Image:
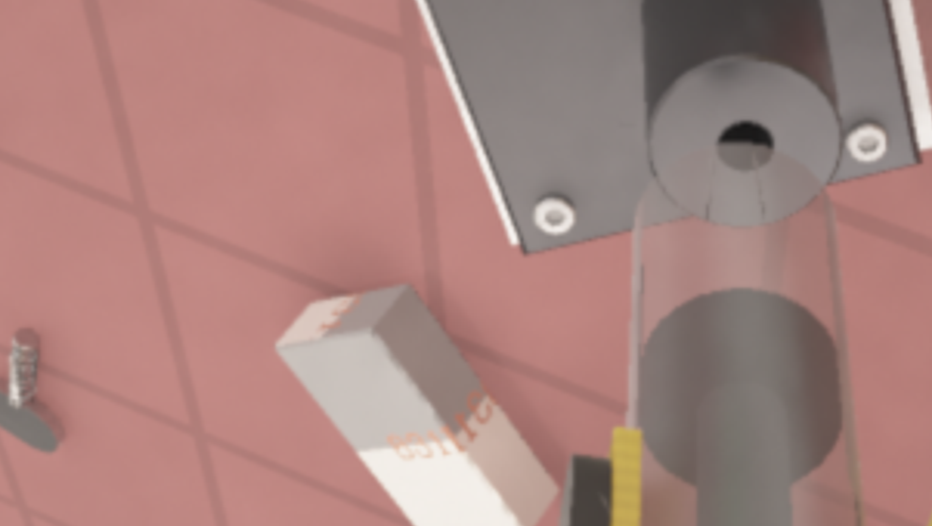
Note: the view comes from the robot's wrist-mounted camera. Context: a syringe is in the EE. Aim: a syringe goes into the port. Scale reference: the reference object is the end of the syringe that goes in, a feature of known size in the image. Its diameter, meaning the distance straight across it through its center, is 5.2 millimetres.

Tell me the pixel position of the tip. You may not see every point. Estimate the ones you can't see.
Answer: (733, 163)

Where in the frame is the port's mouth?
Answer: (745, 146)

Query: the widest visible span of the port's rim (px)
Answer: 58

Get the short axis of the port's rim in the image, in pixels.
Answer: 50

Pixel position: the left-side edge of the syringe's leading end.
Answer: (710, 165)

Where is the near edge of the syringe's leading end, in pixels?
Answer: (731, 143)

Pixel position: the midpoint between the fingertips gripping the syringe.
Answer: (777, 516)

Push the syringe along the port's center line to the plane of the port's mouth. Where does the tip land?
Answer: (729, 116)

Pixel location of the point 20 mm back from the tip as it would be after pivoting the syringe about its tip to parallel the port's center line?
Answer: (746, 294)

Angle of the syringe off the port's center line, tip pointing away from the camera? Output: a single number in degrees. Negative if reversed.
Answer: +1

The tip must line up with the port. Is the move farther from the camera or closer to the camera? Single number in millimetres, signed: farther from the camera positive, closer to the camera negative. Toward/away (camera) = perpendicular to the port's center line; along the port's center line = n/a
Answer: +3.4

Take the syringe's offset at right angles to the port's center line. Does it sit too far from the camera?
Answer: No.

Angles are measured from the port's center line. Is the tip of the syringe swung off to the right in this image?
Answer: Yes.

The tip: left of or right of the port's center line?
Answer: left

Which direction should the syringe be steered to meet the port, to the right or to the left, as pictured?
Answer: It should be steered to the right.
